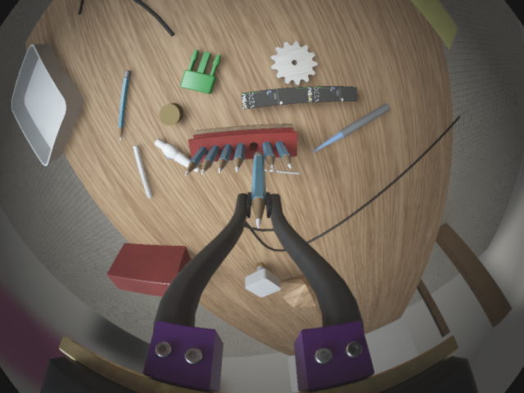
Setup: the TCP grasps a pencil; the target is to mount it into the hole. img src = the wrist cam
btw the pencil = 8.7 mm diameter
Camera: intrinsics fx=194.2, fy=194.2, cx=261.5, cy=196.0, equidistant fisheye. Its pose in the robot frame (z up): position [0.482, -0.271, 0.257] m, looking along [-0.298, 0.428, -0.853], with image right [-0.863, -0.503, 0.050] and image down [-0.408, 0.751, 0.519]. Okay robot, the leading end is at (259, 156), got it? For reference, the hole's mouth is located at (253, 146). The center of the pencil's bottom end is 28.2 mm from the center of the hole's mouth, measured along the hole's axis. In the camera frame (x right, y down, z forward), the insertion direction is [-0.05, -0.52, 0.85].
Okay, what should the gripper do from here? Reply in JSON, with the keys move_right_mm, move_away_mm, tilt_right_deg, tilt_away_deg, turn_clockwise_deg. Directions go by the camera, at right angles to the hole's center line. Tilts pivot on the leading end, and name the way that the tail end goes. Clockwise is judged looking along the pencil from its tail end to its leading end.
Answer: {"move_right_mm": -4.0, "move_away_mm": -0.5, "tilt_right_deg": 2, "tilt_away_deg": 0, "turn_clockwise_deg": 0}
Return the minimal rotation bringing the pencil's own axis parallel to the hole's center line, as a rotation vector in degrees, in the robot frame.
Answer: [1, -2, 0]
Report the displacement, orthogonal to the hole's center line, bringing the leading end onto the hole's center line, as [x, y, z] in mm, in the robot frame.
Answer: [3.6, 1.8, 0.0]
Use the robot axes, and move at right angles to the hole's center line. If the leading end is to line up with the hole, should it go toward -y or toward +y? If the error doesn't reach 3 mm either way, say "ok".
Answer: ok
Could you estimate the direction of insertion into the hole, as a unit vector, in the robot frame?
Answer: [0.00, 0.00, -1.00]
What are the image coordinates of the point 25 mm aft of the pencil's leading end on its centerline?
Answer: (258, 167)
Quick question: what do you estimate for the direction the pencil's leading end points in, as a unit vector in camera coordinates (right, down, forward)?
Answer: [-0.01, -0.52, 0.85]
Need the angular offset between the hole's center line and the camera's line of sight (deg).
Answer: 16.6
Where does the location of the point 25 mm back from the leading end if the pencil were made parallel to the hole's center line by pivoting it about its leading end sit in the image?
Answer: (260, 167)
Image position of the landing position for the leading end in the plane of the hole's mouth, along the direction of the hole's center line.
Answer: (257, 146)
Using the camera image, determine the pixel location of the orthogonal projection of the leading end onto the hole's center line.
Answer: (254, 155)
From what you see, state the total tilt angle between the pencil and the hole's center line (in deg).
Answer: 2.2
